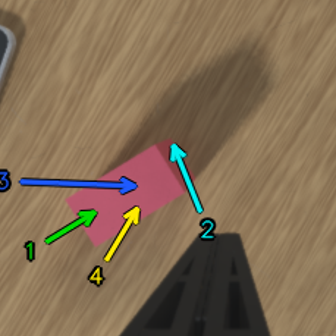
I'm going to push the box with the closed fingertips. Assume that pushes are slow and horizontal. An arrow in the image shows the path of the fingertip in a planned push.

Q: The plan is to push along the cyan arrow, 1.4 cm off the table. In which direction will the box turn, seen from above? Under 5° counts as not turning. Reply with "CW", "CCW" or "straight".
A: CCW

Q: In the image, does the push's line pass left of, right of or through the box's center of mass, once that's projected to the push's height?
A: Right of it

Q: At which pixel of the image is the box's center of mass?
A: (135, 188)

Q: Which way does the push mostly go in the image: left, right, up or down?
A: up

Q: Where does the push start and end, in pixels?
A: From (200, 210) to (173, 146)
